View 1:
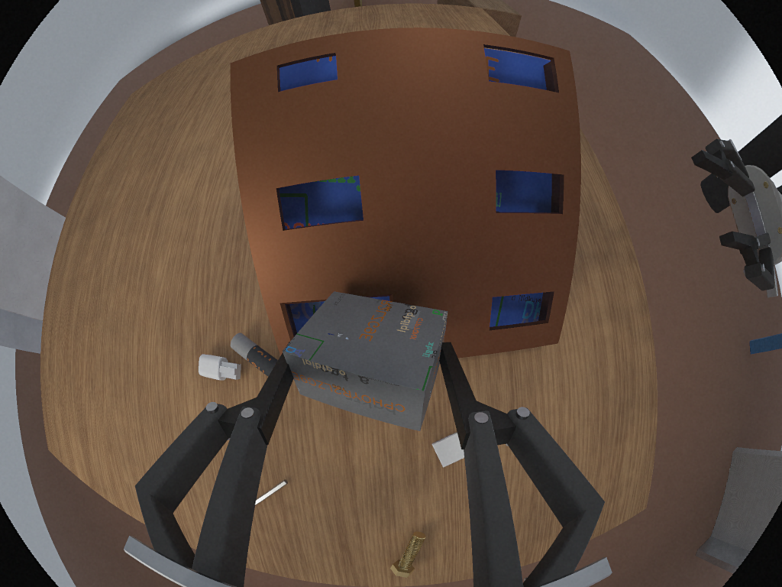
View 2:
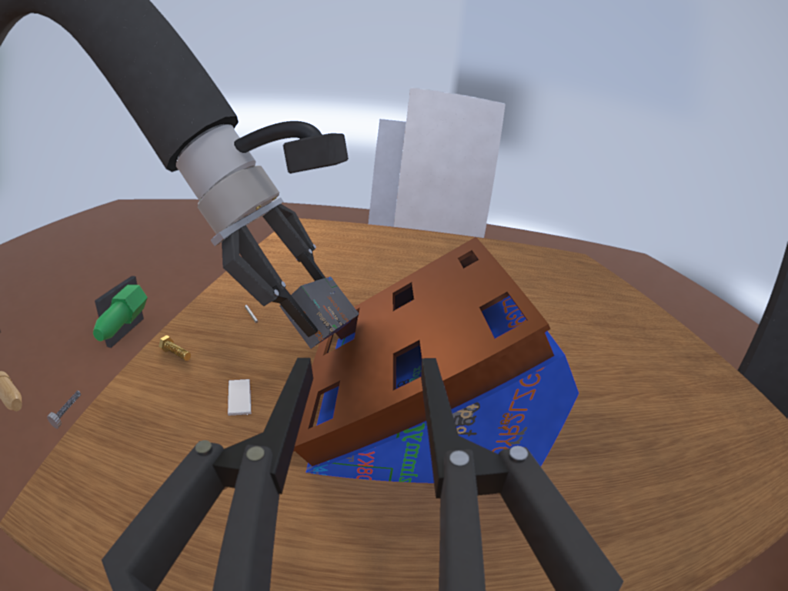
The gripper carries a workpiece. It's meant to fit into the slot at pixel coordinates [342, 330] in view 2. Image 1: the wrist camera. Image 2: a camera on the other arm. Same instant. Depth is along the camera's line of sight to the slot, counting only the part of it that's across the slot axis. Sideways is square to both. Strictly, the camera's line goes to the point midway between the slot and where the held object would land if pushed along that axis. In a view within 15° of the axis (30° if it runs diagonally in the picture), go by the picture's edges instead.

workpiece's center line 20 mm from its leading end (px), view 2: [322, 312]
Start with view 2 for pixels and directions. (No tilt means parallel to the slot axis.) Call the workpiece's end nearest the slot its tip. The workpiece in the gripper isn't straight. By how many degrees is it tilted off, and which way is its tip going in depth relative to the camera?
21.7°, tip toward the camera
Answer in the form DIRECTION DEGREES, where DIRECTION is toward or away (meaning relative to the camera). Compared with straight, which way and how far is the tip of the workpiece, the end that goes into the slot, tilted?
toward 21.7
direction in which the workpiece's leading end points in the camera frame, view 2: [0.61, 0.79, -0.02]
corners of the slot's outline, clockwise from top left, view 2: [334, 322], [358, 308], [352, 338], [324, 353]
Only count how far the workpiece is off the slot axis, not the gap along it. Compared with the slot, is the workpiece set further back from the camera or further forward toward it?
Further forward
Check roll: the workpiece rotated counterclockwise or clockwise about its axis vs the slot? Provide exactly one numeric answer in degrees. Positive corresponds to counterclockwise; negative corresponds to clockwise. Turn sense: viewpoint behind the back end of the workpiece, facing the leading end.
-4.8
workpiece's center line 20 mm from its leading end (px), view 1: [374, 351]
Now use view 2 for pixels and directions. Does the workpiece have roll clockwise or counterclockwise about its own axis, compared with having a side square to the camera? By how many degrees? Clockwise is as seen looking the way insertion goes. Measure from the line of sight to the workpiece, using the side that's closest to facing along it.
29.2° clockwise
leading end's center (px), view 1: [388, 324]
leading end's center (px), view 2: [336, 330]
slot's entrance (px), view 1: [339, 327]
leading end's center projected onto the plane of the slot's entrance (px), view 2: [345, 341]
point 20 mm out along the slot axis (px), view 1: [333, 347]
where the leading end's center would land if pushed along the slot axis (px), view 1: [388, 311]
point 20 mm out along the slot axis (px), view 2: [330, 314]
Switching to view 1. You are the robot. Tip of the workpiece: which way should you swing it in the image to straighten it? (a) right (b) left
b
